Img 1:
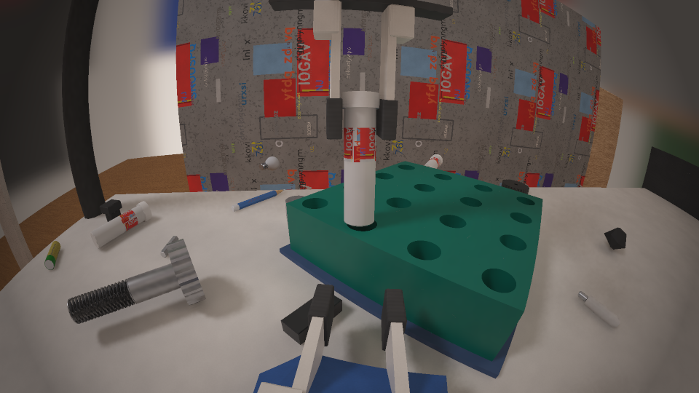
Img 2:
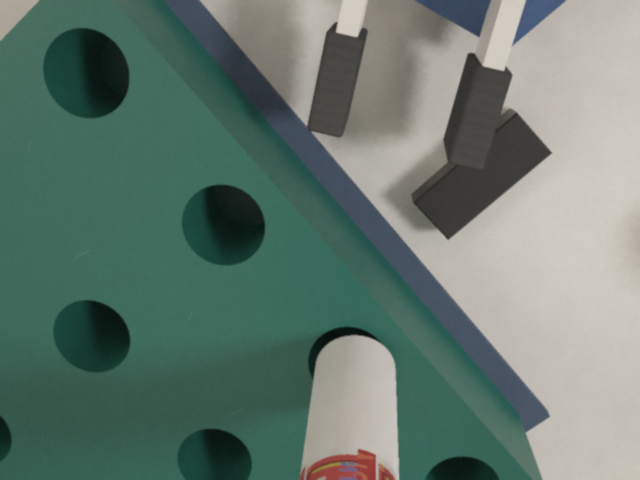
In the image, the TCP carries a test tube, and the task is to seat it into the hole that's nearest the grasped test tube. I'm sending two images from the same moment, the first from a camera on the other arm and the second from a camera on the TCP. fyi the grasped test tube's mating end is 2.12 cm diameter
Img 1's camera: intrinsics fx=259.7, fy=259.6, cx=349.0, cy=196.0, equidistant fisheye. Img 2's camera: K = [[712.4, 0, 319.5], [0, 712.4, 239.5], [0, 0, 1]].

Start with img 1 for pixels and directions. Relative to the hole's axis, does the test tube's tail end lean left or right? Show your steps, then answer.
Tip at (359, 221)
50 mm back along its center line: (359, 150)
If it were straight, that would be at (361, 152)
The difference has a component of 2.1 px left
At about 1.54 px/mm, that's 2.1 / 1.54 = 1.4 mm
Its tail end leans asin(1.4 / 50) = 2° that way, so its tip points right
Answer: left
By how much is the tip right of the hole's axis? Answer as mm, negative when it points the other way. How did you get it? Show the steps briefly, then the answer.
Tip at (359, 221), hole at (361, 223)
Gap along the axis ≈ 1.5 mm
Pushed straight in, it lands at (359, 223)
Its miss has a component of 2.9 px left
Scale that way ≈ 1.41 px/mm
Offset = 2.9 / 1.41 = 2.1 mm
Answer: -2.1
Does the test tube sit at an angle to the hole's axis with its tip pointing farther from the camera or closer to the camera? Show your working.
If it were straight, the test tube would be seen about 61° from end-on
It's seen about 69° from end-on
Its tail end leans 69 - 61 = 8° farther from the camera, so its tip points closer to the camera
Answer: closer
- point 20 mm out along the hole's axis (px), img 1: (363, 197)
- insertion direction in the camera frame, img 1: [-0.02, 0.92, 0.39]
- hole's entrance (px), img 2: (348, 363)
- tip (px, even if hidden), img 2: (355, 367)
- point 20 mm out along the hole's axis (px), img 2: (344, 401)
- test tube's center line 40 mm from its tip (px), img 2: (349, 474)
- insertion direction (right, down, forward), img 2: [0.08, -0.29, 0.95]
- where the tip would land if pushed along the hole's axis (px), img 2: (355, 364)
